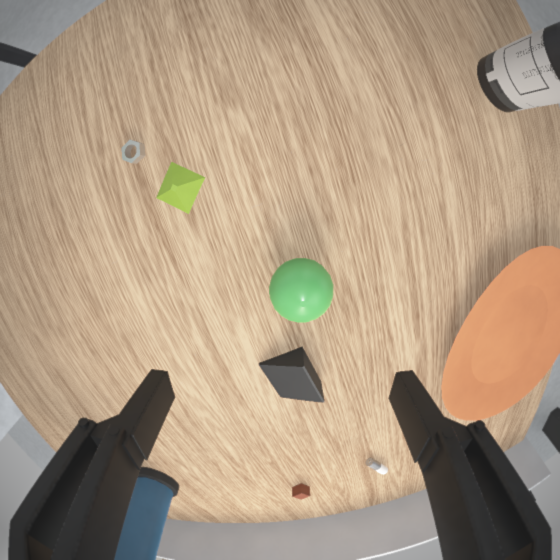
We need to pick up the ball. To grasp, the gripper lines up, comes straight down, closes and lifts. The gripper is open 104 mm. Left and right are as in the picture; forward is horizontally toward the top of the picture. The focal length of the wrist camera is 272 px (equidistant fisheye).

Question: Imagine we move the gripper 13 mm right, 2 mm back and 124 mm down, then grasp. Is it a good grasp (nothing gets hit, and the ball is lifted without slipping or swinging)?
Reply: Yes

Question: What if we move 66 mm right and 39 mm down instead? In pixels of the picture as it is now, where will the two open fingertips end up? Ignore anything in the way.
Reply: [307, 344] and [460, 335]

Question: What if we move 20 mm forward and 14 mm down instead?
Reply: [173, 334] and [391, 334]

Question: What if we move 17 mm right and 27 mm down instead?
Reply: [217, 354] and [403, 351]

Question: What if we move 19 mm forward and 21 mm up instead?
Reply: [144, 382] and [418, 384]

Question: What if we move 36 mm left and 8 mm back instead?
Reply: [116, 387] and [315, 402]

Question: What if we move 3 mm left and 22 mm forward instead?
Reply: [156, 346] and [396, 347]

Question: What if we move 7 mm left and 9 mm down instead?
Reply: [165, 371] and [373, 374]

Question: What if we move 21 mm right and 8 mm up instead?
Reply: [210, 401] and [436, 391]
